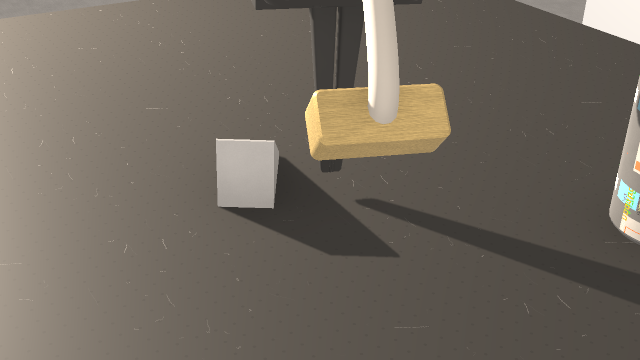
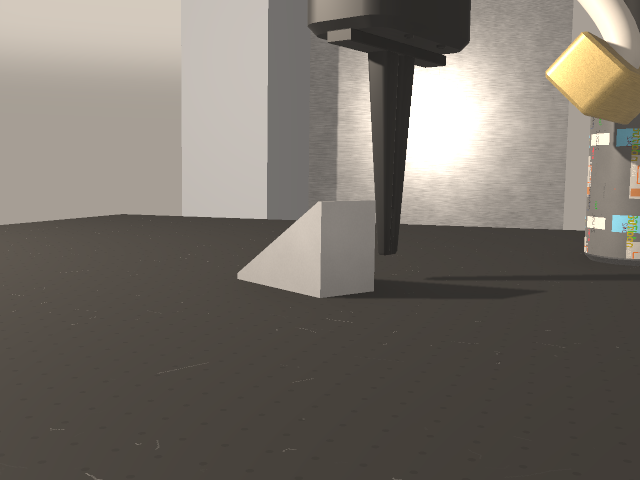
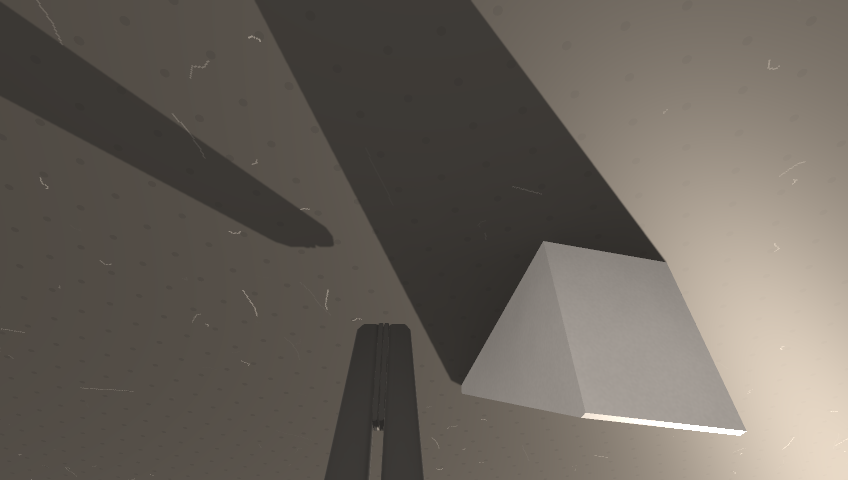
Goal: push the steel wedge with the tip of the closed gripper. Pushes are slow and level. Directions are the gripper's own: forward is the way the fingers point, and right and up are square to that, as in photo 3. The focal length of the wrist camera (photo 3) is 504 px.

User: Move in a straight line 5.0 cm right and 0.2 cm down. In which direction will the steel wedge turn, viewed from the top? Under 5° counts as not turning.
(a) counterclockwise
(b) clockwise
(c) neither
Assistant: b
